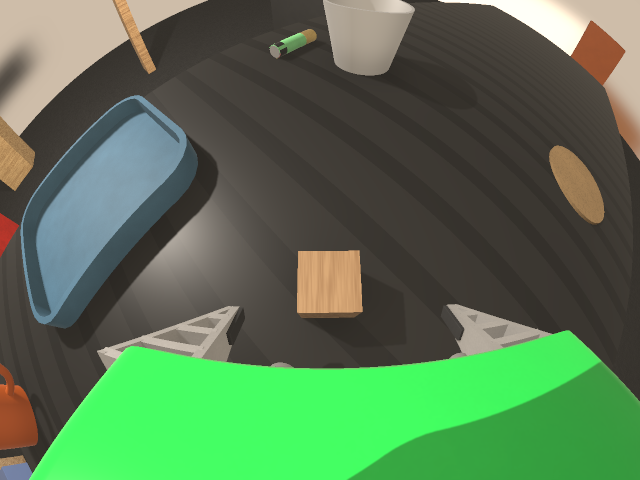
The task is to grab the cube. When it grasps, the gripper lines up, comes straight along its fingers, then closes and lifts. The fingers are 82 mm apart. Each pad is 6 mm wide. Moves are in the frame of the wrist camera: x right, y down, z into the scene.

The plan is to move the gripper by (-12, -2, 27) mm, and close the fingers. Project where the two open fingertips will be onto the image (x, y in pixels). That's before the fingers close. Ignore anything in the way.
(237, 292) and (397, 294)

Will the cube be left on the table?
No.

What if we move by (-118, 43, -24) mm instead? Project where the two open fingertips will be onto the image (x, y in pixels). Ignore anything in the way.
(56, 367) and (159, 414)

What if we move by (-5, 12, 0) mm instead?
(235, 338) and (428, 337)

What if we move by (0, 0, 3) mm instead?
(246, 310) and (438, 309)

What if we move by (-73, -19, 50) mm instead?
(164, 256) and (283, 259)
